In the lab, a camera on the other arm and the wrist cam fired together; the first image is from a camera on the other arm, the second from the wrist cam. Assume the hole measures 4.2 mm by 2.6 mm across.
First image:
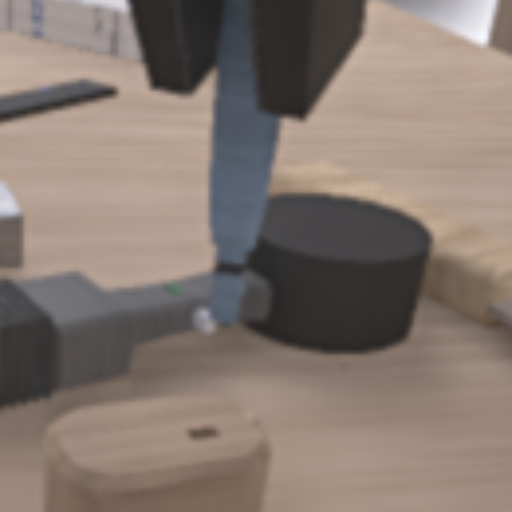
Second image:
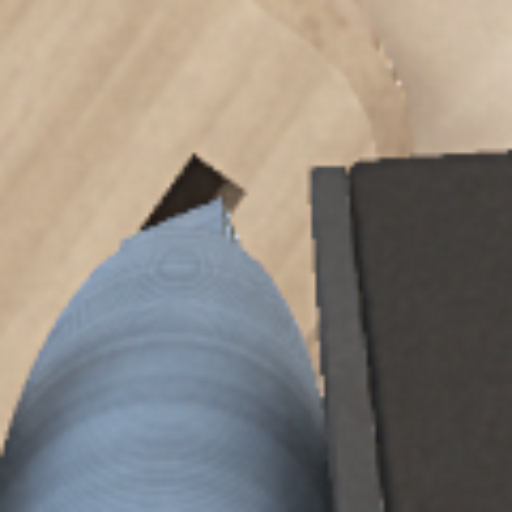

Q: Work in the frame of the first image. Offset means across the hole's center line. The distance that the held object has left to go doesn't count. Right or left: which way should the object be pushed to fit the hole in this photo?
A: It should be pushed to the left.

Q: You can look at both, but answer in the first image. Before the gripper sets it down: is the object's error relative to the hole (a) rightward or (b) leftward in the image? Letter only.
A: a

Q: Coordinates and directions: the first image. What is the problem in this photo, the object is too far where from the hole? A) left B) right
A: B

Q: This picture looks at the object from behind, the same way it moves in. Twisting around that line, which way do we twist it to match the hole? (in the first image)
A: Counterclockwise.

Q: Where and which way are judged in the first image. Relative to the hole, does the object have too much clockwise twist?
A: Yes.

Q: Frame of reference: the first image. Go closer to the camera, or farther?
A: Closer.

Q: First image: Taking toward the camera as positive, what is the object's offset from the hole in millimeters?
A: -2 mm
